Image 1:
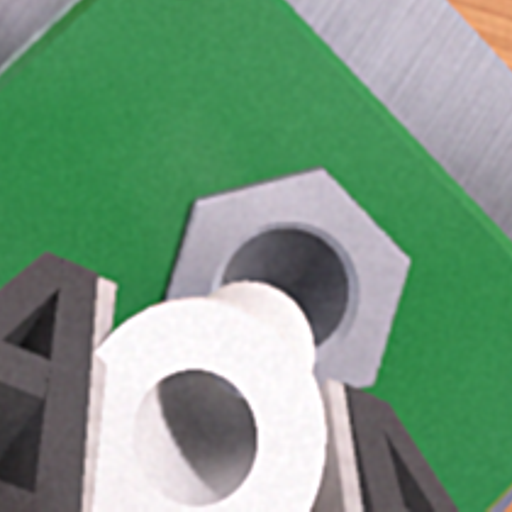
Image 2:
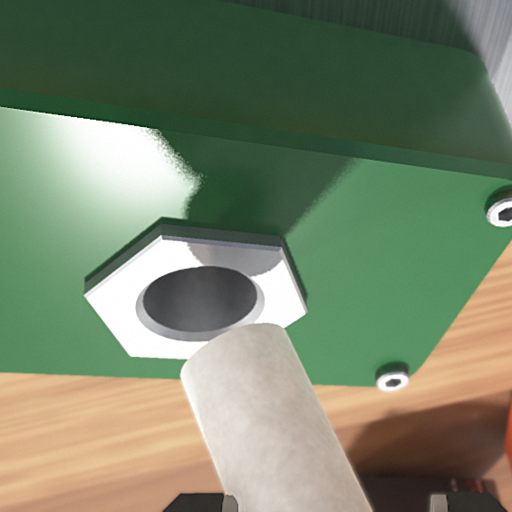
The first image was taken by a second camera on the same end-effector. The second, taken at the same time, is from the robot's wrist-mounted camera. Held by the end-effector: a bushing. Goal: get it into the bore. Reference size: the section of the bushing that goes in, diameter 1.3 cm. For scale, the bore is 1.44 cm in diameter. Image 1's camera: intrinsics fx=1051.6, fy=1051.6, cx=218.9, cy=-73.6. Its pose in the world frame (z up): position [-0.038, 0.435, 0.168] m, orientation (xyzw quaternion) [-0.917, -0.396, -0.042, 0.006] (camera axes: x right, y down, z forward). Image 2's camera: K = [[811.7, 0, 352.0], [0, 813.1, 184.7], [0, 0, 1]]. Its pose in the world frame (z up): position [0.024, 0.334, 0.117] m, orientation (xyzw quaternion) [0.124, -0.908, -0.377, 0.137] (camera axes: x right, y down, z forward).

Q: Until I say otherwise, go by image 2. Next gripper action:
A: Swing the bushing's back end 17.8 degrees left and 5.2 degrees towards the camera, pivoting on its leading end. Move the bushing 3.7 mm left and 4.1 mm away from the camera. Then guide it straight in.
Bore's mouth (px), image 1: (286, 295)
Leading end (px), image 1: (247, 350)
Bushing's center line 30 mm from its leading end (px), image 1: (203, 423)
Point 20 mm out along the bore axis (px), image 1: (318, 377)
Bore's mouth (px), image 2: (201, 306)
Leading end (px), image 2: (234, 356)
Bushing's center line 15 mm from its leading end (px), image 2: (286, 474)
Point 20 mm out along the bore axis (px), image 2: (206, 455)
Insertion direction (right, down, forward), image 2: [-0.16, -0.72, 0.68]
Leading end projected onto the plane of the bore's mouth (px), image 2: (230, 284)
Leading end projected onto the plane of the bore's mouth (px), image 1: (237, 310)
